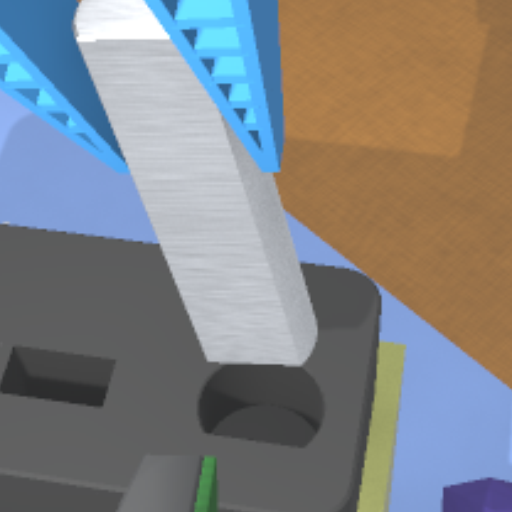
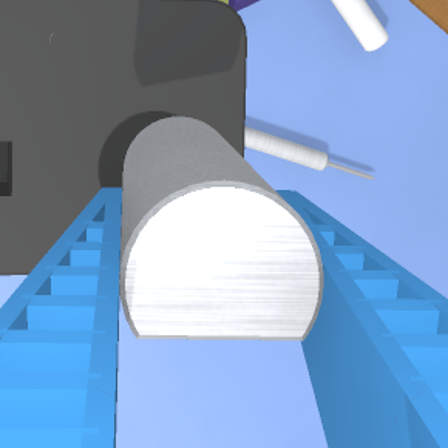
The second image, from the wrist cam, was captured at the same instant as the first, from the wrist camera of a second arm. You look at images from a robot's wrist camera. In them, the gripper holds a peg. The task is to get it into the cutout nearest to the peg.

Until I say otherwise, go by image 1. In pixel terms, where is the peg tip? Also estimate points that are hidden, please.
(260, 338)
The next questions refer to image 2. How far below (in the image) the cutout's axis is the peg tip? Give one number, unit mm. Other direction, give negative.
-2.4
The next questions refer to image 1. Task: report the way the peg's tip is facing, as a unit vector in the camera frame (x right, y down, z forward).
[0.22, 0.64, 0.74]
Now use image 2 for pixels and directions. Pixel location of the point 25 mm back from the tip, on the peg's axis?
(185, 188)
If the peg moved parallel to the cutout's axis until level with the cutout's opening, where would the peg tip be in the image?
(156, 158)
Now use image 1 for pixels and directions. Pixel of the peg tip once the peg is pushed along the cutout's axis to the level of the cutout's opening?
(263, 397)
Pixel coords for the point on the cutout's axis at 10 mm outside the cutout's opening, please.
(260, 382)
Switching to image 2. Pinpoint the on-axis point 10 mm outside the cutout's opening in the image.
(164, 172)
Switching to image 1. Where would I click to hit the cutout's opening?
(261, 405)
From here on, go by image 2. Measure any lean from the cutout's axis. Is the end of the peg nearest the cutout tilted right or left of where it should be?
right
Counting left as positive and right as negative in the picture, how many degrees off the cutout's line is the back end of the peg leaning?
10°
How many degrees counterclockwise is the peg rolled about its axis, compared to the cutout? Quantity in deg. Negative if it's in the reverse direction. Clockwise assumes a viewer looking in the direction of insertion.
0
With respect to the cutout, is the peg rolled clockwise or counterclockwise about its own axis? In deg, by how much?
0 degrees
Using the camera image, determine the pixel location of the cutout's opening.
(155, 167)
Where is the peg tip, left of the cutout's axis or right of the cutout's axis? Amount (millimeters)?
0.1 mm right
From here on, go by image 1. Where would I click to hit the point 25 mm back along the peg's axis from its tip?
(237, 270)
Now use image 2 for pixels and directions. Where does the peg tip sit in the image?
(178, 171)
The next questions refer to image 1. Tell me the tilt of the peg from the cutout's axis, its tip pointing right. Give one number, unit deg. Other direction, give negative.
10
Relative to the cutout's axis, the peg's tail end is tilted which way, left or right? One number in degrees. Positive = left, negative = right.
10
